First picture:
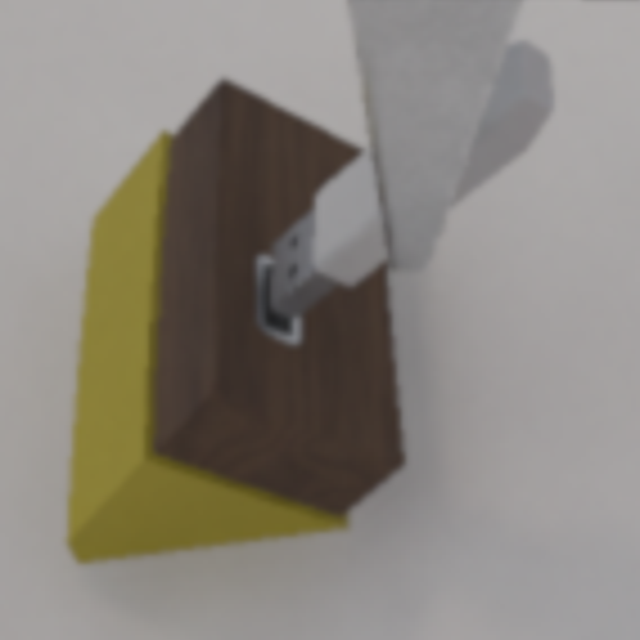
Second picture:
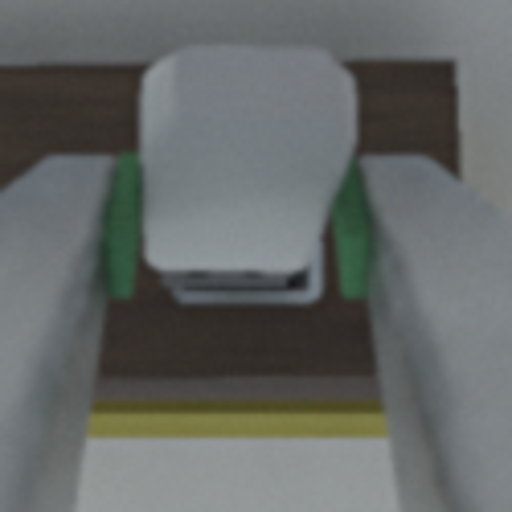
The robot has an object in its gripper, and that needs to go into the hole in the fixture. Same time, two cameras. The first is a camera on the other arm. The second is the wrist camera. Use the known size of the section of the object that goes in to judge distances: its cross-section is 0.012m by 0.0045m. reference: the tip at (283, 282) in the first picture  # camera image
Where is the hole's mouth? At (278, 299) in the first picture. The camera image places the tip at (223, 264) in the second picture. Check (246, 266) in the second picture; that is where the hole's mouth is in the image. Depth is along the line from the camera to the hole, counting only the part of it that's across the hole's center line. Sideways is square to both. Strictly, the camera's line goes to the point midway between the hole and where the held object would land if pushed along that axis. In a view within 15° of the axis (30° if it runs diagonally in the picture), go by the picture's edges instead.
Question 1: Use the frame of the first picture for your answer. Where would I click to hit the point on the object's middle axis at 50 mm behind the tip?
(524, 85)

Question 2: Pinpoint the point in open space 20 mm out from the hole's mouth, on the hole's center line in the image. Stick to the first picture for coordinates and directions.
(361, 215)

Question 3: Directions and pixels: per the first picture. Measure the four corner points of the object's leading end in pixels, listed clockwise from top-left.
(272, 244), (297, 256), (294, 321), (268, 309)

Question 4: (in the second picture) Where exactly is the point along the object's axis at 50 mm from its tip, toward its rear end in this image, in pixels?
(252, 93)

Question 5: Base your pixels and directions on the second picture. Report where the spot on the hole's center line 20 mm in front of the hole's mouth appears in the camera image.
(237, 218)

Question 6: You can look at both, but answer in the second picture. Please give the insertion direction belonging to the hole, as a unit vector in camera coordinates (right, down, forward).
[0.04, 0.32, 0.94]

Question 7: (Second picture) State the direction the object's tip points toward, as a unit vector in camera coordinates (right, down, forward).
[-0.05, 0.35, 0.94]

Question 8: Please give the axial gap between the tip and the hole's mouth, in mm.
1.5 mm

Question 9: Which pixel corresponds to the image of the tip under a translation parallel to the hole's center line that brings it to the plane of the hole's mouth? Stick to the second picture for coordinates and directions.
(224, 267)

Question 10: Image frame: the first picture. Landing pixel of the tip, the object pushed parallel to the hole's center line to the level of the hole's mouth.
(277, 288)

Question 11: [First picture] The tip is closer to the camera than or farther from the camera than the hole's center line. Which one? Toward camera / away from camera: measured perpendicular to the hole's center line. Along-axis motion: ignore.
Farther

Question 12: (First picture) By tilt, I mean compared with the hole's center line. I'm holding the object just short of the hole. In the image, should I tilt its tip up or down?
Down

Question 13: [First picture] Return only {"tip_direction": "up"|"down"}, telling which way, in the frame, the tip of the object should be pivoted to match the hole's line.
{"tip_direction": "down"}

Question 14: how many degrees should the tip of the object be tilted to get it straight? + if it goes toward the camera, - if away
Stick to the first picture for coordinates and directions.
+4°

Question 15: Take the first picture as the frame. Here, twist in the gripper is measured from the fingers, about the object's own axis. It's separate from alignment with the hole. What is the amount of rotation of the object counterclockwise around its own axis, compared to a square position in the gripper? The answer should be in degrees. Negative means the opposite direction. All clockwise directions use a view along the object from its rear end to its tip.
0

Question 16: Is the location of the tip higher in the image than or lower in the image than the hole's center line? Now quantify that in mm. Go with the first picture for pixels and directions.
Higher, 1.2 mm

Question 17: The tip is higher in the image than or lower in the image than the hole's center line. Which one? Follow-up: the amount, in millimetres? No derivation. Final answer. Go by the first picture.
Higher, 1.2 mm
